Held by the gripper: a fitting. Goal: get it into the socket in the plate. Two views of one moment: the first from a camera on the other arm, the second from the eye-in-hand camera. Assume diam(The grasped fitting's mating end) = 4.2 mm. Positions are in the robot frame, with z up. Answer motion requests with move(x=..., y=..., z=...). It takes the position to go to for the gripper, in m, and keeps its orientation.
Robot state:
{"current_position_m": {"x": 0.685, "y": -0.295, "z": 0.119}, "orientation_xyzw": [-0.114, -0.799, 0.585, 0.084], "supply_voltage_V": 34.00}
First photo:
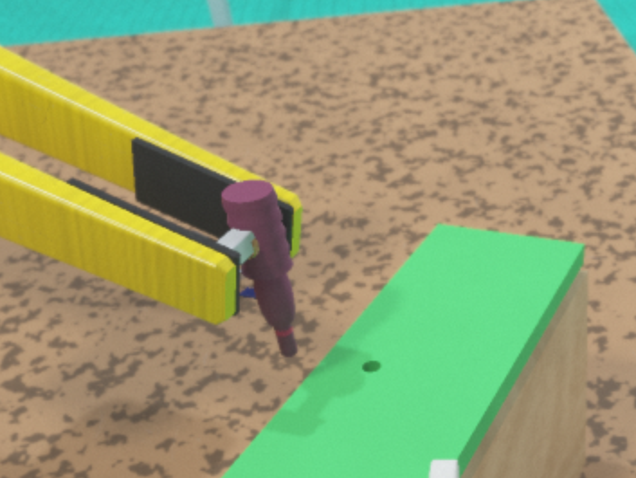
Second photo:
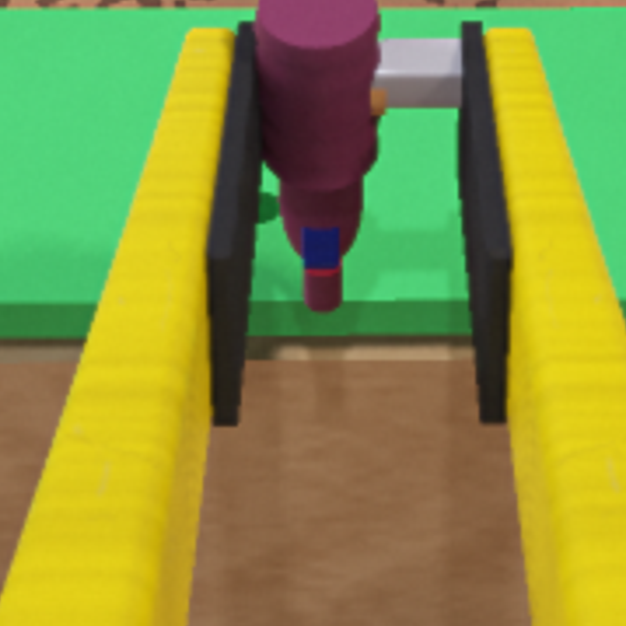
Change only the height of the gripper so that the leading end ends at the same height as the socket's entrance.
move(x=0.685, y=-0.295, z=0.113)
